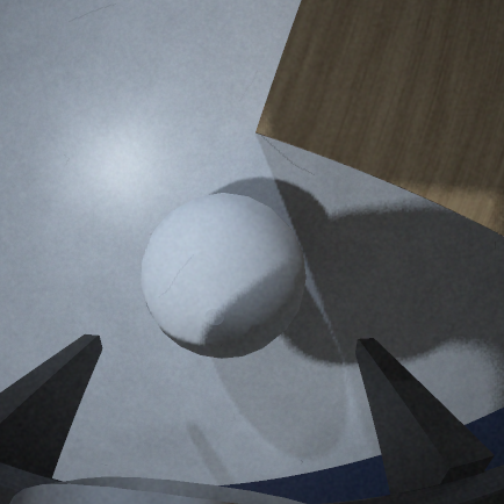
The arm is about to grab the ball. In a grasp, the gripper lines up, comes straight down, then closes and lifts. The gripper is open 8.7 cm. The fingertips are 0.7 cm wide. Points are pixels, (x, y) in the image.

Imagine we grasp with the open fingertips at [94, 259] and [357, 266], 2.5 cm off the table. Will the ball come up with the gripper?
Yes.
